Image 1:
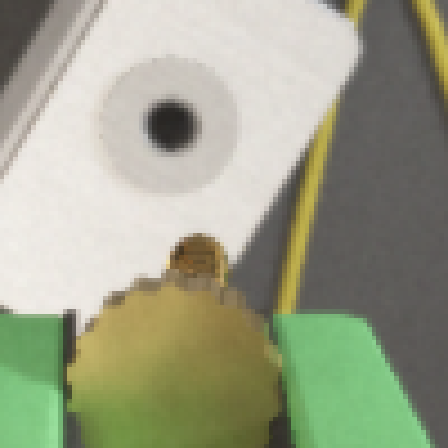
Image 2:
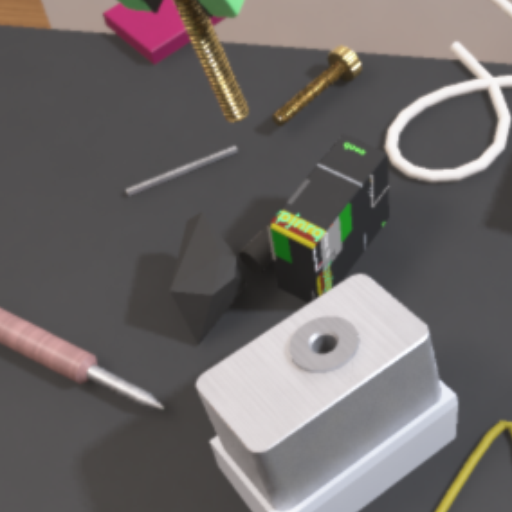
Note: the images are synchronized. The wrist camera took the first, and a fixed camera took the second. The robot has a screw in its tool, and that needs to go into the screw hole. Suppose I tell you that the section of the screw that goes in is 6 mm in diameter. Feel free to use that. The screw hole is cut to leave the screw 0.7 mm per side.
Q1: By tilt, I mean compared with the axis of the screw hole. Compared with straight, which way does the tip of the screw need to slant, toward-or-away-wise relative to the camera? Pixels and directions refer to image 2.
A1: Away from the camera

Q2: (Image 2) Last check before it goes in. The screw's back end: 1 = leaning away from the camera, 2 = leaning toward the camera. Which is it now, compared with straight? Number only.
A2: 1

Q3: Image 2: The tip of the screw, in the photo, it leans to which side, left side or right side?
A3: right

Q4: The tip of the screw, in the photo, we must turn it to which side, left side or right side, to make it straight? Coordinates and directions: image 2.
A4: left

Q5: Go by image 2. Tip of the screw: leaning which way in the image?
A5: Right

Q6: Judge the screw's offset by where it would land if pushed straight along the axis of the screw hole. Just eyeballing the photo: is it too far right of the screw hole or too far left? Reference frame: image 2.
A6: It's too far left.

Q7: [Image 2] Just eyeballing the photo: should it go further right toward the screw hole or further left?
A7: It should go further right.

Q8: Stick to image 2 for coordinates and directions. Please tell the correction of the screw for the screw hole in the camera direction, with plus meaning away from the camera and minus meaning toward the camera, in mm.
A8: +1 mm

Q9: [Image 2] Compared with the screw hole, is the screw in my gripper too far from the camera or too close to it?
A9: It's too close to the camera.

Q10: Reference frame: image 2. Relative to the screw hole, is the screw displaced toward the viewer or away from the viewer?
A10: Toward the viewer
